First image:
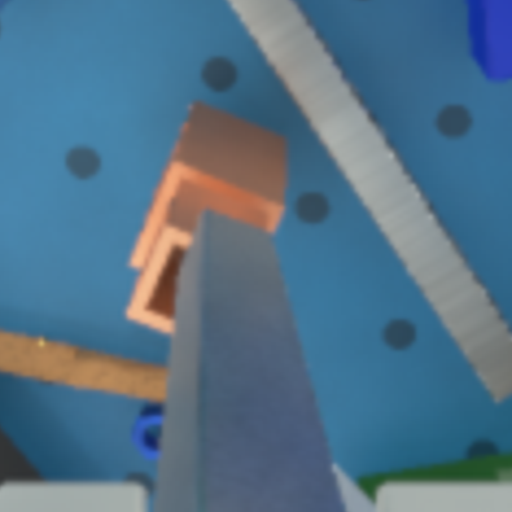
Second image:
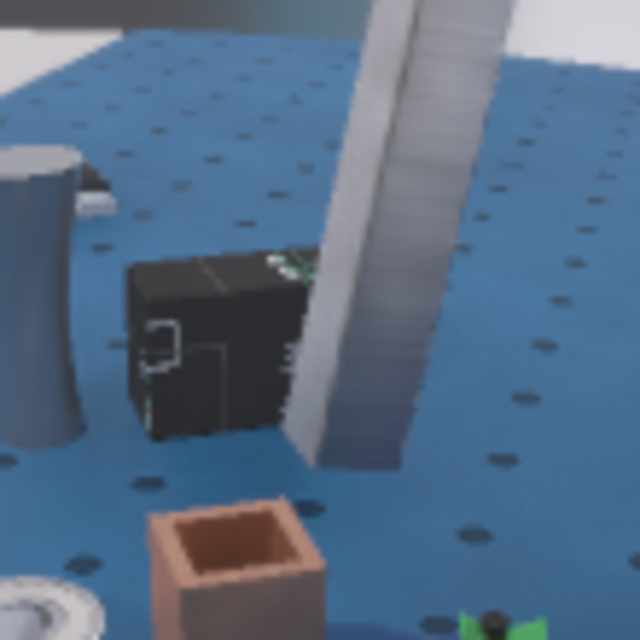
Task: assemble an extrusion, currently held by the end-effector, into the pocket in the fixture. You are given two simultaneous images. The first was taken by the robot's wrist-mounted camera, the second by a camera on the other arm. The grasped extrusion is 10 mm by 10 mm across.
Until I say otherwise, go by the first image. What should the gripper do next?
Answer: Swing the extrusion's tail end 2.6° to the left and 10.5° away from the viewer, pivoting on its tip. Roll it 2.2° clockwise, as seen from its tail end. Move the extrusion 3.2 mm to the left and 10.7 mm away from the viewer. Then guide it straight in.
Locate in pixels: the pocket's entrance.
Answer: (195, 291)
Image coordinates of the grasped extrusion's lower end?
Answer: (225, 254)
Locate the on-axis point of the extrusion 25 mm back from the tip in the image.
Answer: (228, 305)
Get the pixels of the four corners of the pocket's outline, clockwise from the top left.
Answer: (173, 242), (246, 272), (216, 338), (144, 309)
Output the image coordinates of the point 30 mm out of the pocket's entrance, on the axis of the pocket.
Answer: (172, 399)
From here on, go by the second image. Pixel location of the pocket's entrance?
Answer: (235, 541)
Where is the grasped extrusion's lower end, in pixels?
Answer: (340, 448)
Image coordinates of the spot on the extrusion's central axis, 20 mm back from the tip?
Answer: (382, 267)
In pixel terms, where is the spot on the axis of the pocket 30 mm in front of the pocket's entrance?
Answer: (234, 272)
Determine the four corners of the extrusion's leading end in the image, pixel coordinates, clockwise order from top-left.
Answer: (280, 425), (366, 430), (402, 471), (312, 468)
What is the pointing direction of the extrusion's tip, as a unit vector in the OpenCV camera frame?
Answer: [-0.19, 0.85, 0.49]
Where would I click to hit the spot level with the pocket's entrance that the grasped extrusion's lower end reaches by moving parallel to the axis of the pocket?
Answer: (337, 530)
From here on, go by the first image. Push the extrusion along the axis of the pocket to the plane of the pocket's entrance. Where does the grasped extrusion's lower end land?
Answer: (229, 227)
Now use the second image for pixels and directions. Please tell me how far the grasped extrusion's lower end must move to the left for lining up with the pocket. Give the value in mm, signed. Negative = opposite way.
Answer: 10.8
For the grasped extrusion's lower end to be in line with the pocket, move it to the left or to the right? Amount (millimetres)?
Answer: Left, 10.8 mm
